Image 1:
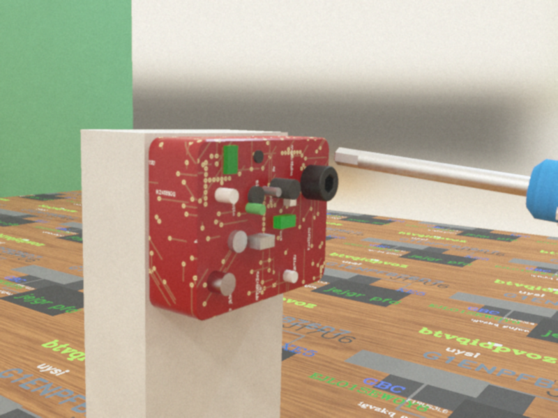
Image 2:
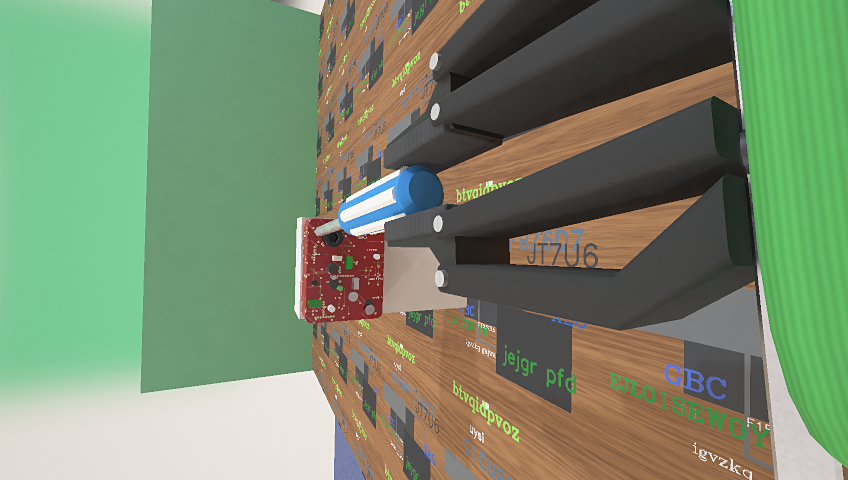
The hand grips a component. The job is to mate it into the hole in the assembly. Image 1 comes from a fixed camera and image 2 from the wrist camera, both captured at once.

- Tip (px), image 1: [337, 156]
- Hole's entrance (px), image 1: [329, 183]
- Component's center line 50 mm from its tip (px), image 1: [467, 177]
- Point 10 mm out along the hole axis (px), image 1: [352, 186]
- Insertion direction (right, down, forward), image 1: [-0.80, -0.11, 0.59]
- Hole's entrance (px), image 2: [333, 237]
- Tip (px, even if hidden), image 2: [319, 231]
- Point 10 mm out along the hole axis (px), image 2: [336, 237]
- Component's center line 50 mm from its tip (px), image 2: [341, 222]
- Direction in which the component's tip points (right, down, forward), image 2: [-0.52, 0.08, 0.85]
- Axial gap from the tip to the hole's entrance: 1 mm
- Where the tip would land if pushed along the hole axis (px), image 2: [318, 231]
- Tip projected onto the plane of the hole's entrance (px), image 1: [336, 155]
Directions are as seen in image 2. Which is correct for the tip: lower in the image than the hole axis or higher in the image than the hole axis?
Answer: Higher
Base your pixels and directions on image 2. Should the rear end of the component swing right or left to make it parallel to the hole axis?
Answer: Left
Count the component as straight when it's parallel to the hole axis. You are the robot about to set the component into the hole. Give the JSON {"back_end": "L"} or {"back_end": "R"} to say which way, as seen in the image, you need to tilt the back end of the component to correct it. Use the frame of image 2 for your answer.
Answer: {"back_end": "L"}
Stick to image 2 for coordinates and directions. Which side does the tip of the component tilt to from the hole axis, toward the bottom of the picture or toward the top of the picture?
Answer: Down
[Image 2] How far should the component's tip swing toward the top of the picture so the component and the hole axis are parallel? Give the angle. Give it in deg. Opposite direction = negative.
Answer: 6
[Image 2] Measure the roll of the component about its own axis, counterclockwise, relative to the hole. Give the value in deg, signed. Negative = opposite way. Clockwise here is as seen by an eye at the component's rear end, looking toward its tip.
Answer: 0
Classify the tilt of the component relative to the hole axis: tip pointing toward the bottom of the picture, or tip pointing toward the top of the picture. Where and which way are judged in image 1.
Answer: Up
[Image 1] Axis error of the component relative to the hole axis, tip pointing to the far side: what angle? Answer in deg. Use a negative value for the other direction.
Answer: -7
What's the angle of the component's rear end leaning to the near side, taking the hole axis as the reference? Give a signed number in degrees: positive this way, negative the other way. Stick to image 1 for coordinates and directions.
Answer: -7
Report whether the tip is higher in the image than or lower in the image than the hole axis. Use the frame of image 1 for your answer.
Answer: Higher
